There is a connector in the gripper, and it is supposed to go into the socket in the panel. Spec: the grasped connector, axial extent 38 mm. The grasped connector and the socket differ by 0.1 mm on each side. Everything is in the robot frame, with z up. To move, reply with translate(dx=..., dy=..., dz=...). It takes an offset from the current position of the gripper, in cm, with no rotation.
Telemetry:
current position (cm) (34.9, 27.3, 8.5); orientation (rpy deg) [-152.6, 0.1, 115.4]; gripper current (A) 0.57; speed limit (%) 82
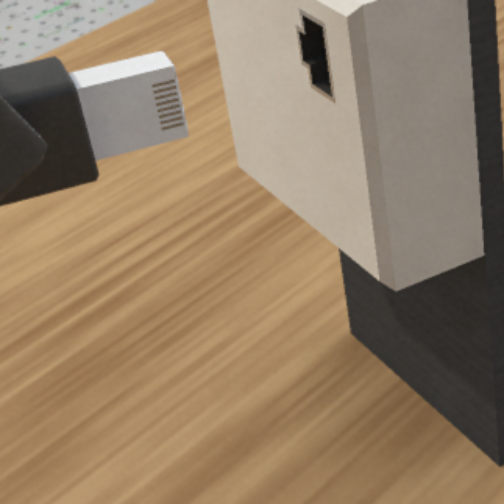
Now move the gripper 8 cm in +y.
translate(dx=0.0, dy=8.0, dz=0.0)
